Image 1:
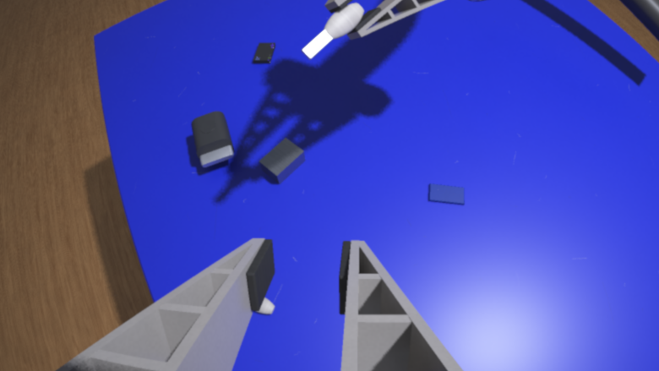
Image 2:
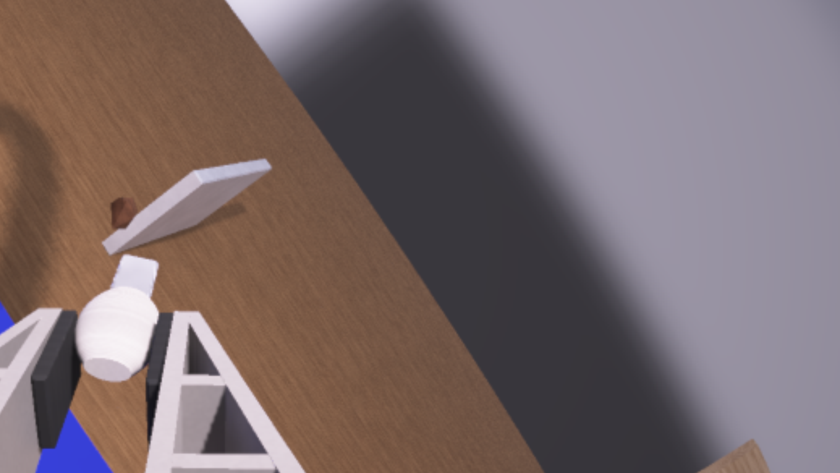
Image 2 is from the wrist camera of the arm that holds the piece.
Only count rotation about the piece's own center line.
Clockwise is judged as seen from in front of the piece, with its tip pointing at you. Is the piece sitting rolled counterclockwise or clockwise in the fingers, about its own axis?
counterclockwise
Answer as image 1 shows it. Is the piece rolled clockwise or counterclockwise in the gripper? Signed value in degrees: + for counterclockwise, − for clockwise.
12
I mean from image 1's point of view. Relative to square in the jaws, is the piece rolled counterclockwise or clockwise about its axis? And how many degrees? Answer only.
counterclockwise, 12 degrees
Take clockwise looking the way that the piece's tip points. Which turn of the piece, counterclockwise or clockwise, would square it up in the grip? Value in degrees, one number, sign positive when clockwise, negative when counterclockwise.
-12
